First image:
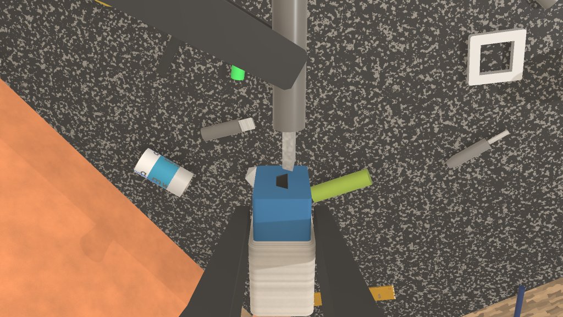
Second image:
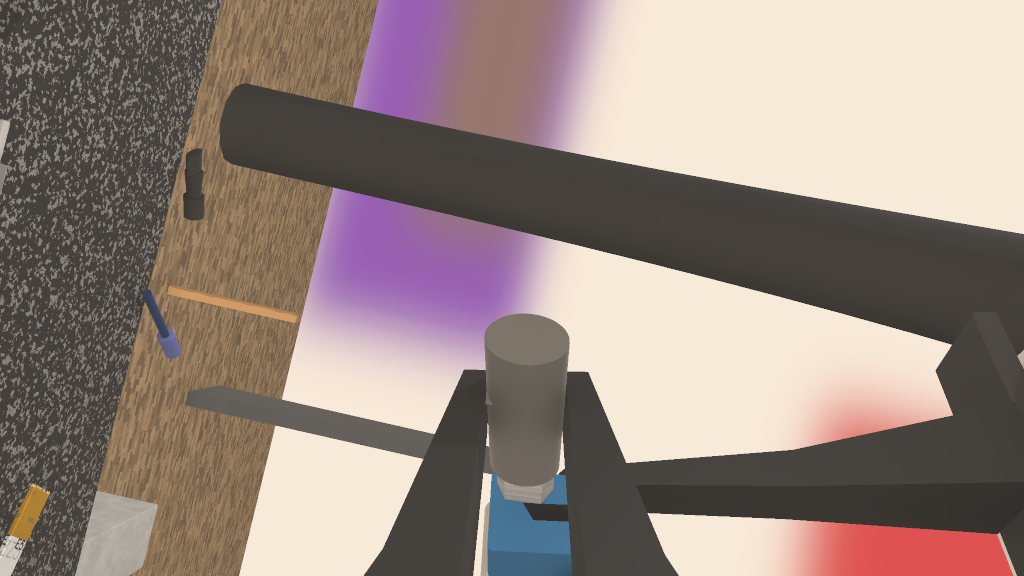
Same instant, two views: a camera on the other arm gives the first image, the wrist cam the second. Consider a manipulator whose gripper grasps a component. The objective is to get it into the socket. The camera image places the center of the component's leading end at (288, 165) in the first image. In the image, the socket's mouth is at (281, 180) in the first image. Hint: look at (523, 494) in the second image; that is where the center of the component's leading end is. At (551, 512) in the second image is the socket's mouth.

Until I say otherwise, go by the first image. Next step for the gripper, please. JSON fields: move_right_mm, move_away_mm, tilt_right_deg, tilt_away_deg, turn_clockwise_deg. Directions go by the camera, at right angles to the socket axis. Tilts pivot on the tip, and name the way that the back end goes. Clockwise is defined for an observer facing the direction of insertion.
{"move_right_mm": -2.1, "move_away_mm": -5.7, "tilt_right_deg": 0, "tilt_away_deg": -1, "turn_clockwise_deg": -6}
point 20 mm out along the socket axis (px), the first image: (282, 117)
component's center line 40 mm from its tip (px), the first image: (289, 32)
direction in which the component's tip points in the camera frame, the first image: [0.00, 0.94, 0.34]
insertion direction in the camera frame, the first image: [0.00, 0.93, 0.36]
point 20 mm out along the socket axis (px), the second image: (558, 461)
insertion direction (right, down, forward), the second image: [-0.02, 0.67, 0.74]
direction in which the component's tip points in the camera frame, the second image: [0.00, 0.67, 0.74]
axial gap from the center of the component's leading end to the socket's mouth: 2.9 mm
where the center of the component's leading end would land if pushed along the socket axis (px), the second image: (523, 501)
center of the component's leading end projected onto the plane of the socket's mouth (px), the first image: (288, 173)
